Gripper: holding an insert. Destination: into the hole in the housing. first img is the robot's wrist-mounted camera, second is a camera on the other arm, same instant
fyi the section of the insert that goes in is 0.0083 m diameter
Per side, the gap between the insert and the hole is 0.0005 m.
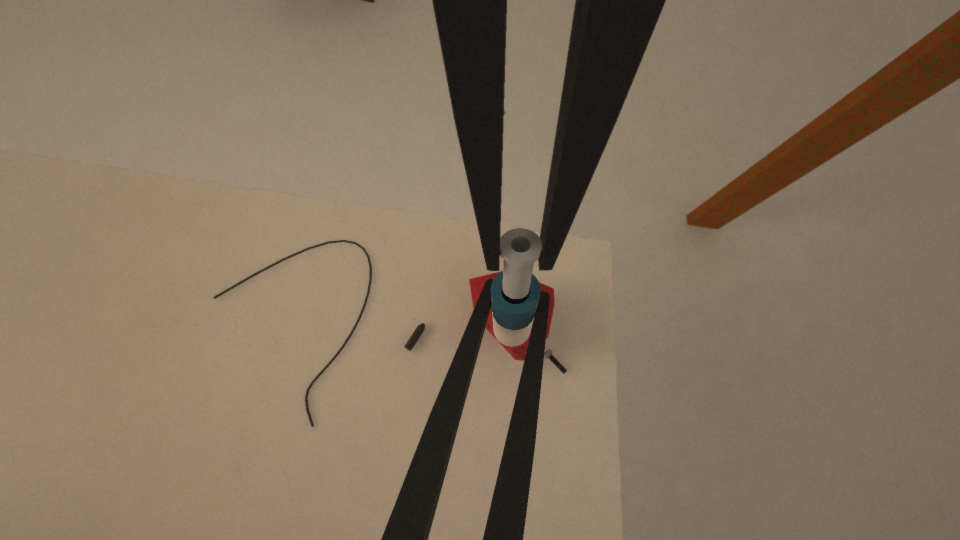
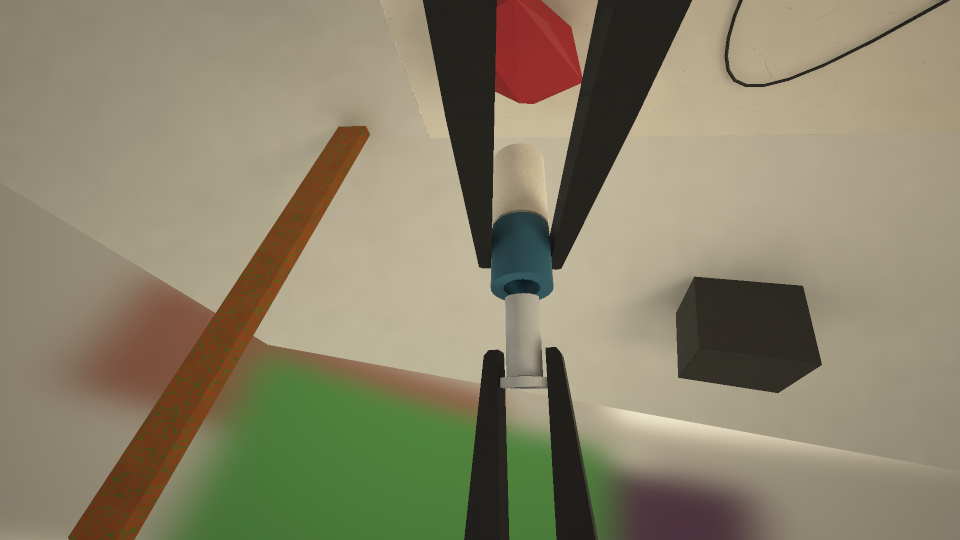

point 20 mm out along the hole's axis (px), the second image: (524, 367)
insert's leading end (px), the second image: (522, 298)
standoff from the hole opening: 2.8 mm
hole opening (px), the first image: (515, 290)
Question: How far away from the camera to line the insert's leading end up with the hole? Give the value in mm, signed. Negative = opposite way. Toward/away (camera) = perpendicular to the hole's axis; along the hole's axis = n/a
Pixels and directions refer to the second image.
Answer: 0.2
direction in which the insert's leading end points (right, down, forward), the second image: [0.01, -0.94, 0.35]
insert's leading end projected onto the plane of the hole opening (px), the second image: (521, 288)
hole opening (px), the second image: (521, 288)
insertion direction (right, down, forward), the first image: [0.05, 0.41, 0.91]
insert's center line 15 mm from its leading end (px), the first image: (519, 258)
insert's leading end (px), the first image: (515, 287)
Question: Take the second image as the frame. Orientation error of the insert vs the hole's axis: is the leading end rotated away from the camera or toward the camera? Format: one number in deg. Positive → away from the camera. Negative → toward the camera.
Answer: -11
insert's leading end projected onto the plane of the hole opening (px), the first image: (515, 290)
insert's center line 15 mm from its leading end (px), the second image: (524, 360)
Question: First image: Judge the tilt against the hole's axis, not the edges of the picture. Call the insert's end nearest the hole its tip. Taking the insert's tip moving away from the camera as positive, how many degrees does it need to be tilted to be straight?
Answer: 11°
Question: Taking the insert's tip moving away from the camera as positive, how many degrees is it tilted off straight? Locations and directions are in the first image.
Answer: -11°
